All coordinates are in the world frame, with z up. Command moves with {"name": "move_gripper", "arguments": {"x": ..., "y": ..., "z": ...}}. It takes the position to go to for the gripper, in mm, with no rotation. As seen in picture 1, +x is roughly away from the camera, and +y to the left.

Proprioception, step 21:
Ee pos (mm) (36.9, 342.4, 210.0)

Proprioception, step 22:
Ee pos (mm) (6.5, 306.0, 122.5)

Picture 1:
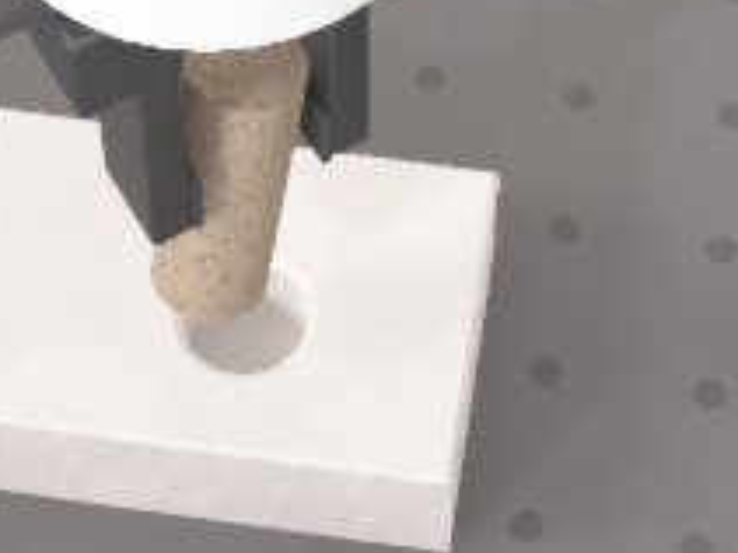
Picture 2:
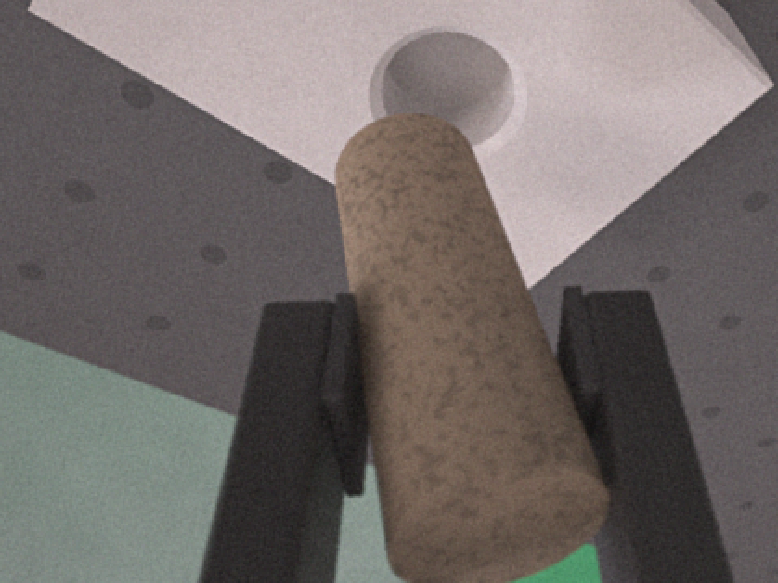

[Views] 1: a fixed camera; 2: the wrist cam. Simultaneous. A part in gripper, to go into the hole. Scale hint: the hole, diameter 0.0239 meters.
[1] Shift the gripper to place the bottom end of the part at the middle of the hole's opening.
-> {"name": "move_gripper", "arguments": {"x": 9.5, "y": 300.1, "z": 101.1}}
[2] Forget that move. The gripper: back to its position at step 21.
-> {"name": "move_gripper", "arguments": {"x": 36.9, "y": 342.4, "z": 210.0}}
